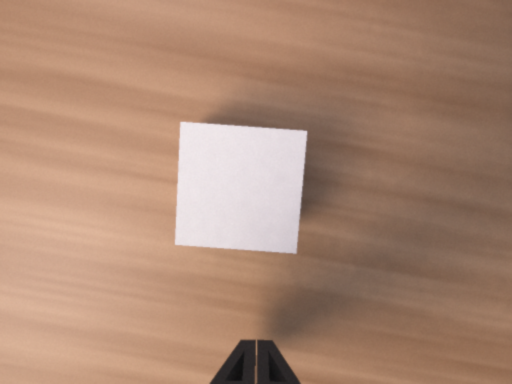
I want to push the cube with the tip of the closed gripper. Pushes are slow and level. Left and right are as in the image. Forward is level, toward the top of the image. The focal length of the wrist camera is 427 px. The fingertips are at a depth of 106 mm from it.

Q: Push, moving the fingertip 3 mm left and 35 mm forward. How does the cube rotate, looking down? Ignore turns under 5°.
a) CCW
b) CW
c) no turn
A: c
